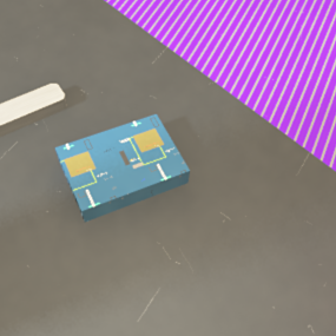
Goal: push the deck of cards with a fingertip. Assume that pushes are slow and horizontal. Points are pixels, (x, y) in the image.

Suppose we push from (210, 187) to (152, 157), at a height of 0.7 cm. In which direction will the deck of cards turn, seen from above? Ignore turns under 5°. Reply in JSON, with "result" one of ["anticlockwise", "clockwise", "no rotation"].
{"result": "anticlockwise"}
